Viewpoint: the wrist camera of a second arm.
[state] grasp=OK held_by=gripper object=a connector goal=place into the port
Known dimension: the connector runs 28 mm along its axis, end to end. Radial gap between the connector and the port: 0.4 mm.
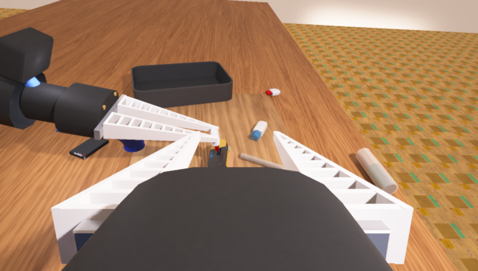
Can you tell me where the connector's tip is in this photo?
[217, 148]
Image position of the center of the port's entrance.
[218, 151]
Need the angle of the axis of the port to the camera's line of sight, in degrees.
57°
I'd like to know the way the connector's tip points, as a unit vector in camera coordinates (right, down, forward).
[0.13, 0.84, 0.53]
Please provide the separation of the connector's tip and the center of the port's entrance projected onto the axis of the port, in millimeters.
5.8 mm
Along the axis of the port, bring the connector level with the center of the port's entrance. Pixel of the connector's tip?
[218, 151]
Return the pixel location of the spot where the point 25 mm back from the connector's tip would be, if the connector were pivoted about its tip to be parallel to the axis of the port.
[210, 132]
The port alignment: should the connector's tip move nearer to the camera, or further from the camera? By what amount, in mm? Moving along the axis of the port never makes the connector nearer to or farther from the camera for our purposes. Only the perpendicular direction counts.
Hard to tell from this view: somewhere between 7.0 mm nearer and 3.0 mm further. I'd look again from closer, or from another side.
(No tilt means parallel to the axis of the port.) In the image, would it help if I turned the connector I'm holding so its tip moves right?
Yes
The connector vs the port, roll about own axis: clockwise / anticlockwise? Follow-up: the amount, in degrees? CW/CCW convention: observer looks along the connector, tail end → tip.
Hard to tell from this view: probably between 15° clockwise and 24° anticlockwise. I'd look again from closer, or from another side.
